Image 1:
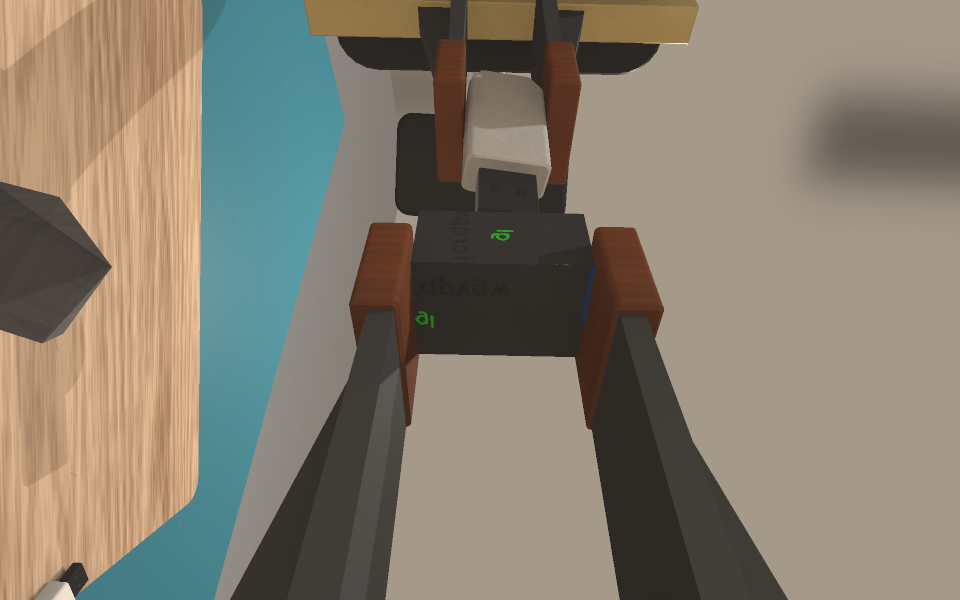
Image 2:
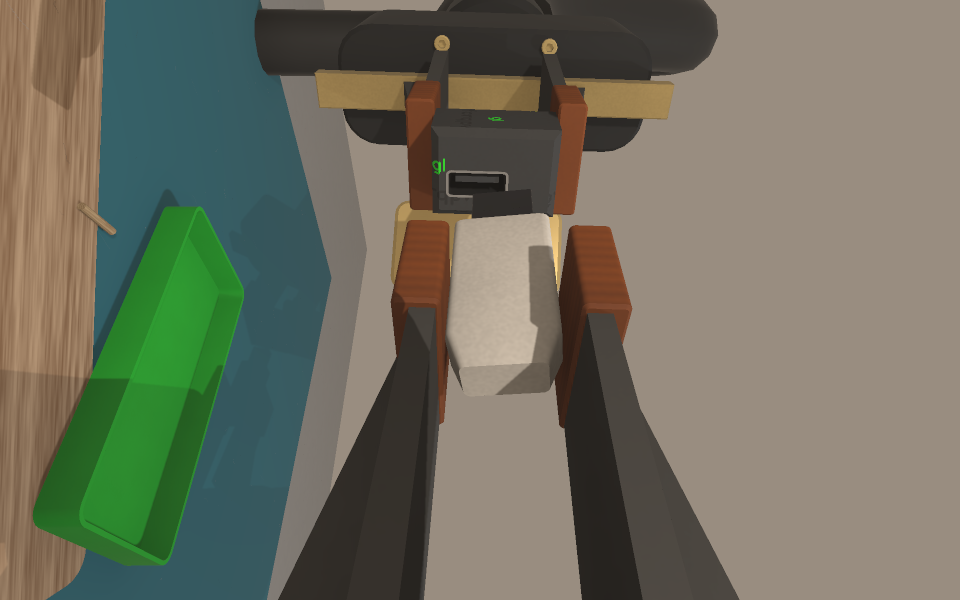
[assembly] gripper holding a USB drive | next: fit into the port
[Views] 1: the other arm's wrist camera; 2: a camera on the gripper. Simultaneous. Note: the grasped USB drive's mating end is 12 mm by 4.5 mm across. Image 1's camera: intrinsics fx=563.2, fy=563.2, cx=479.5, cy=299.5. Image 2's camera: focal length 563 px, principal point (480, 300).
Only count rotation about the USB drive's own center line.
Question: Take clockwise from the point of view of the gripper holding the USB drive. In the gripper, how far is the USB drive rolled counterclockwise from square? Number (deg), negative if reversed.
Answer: 8
